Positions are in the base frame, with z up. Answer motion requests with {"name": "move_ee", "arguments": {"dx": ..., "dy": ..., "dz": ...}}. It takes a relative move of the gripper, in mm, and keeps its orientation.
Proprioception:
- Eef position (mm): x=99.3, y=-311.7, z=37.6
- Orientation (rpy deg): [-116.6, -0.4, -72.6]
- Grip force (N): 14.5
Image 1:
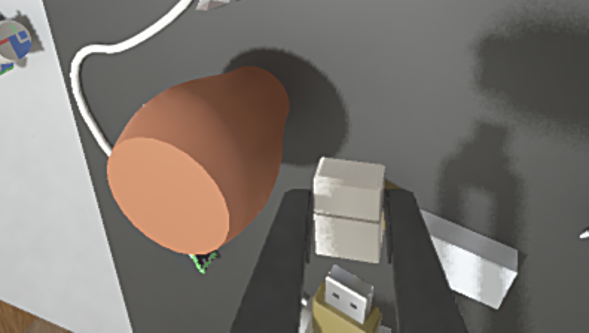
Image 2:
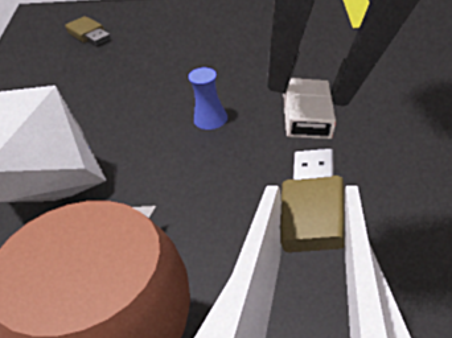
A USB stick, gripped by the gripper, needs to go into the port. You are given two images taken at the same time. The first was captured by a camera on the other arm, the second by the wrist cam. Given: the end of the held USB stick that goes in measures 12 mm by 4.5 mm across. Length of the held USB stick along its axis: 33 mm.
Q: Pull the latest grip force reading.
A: 14.5 N
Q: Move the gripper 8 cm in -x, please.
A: {"name": "move_ee", "arguments": {"dx": -80.0, "dy": 0.0, "dz": 0.0}}
